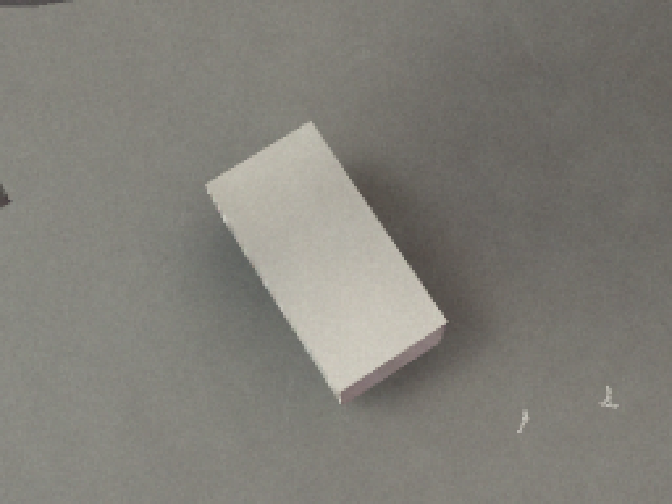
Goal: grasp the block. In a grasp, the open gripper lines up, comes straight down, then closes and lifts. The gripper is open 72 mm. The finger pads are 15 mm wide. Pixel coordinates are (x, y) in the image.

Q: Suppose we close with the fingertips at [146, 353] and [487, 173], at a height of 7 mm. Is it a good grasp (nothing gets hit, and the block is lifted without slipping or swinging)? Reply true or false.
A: true
